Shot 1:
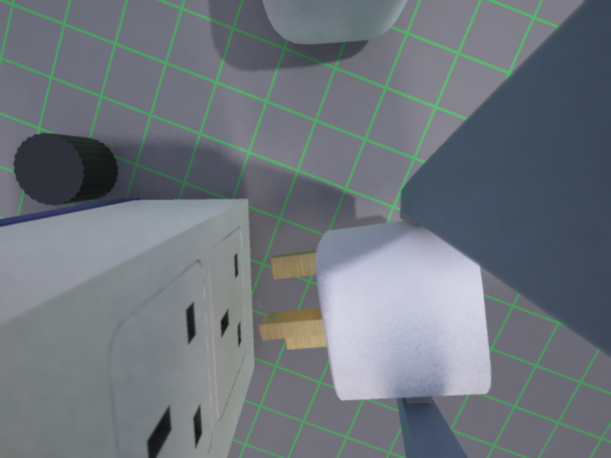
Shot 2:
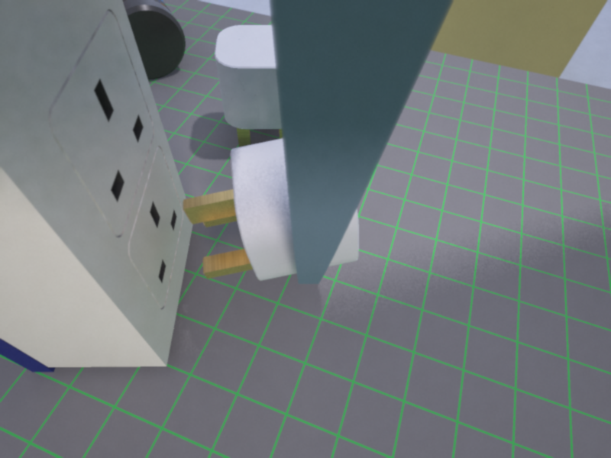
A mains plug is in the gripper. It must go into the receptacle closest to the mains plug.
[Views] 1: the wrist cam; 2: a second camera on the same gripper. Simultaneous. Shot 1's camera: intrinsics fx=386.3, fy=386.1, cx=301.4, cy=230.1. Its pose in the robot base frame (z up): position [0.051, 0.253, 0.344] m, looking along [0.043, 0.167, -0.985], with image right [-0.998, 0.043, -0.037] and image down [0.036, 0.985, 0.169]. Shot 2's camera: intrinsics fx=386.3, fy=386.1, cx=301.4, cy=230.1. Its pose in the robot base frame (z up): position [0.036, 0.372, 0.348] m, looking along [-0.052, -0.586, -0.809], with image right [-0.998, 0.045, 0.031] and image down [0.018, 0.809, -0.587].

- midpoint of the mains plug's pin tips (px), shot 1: [271, 314]
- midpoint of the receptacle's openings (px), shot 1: [231, 312]
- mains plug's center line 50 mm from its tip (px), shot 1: [462, 296]
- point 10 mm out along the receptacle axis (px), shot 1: [266, 312]
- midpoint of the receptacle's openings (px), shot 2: [161, 228]
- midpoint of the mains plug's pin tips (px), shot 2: [194, 226]
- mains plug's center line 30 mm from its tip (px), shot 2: [282, 208]
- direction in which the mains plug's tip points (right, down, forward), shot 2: [-0.98, 0.20, -0.01]
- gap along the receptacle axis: 11.5 mm
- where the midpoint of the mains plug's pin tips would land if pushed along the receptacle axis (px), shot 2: [159, 225]
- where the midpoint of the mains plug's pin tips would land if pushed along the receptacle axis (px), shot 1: [229, 314]
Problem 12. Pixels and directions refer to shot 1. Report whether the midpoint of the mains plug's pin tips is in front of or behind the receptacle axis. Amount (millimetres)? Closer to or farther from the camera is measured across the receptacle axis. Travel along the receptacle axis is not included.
in front, 1.6 mm
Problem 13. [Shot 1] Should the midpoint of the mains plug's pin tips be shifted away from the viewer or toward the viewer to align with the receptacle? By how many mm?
away, 1.6 mm
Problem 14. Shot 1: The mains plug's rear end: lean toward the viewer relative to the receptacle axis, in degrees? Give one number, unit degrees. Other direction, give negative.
11
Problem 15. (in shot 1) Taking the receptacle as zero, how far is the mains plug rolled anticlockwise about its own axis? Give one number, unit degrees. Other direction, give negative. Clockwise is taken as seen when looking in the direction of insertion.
0
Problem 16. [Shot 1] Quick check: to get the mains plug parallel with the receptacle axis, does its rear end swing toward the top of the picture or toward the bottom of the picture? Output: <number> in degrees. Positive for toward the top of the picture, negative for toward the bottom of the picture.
-5
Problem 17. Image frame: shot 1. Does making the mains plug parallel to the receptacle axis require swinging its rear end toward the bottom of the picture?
yes
